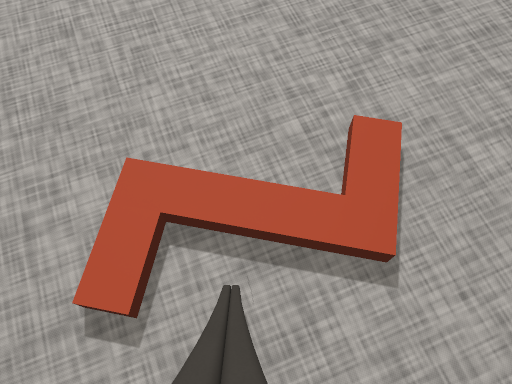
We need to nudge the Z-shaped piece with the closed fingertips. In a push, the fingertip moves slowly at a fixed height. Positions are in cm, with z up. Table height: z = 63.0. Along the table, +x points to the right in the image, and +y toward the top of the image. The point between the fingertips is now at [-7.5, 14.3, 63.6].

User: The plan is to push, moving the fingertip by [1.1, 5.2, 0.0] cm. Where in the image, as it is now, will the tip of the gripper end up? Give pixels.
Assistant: [256, 190]

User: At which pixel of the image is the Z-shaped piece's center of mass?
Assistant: [253, 208]

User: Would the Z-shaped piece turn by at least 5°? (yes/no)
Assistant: no
